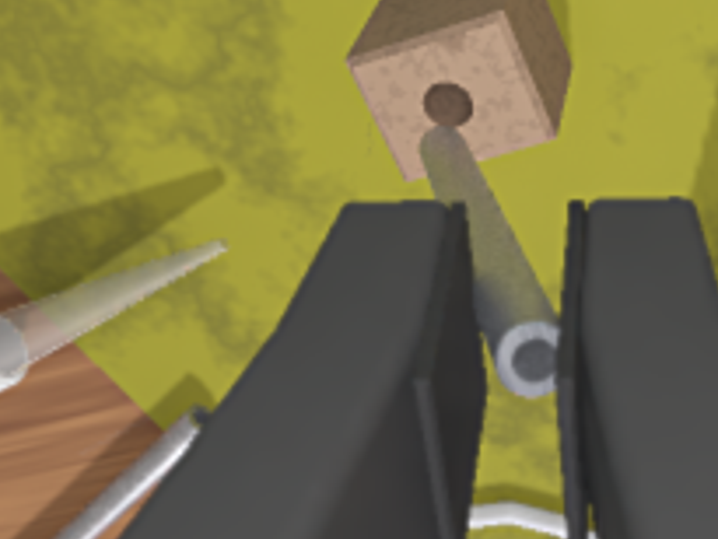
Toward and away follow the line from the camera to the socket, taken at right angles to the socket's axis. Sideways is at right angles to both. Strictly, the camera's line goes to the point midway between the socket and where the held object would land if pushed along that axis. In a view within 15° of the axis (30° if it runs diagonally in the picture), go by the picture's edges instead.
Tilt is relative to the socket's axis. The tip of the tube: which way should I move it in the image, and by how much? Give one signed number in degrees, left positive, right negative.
-9°

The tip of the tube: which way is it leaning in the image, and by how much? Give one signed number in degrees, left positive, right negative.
9°

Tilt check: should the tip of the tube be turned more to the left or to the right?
right

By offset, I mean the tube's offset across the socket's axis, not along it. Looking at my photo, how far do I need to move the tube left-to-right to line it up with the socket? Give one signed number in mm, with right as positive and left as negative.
-1.4 mm

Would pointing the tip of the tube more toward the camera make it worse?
No

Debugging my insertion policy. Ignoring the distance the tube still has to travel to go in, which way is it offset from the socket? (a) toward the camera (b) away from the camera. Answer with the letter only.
b

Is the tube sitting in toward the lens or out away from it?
out

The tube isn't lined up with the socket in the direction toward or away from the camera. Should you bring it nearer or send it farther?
Nearer
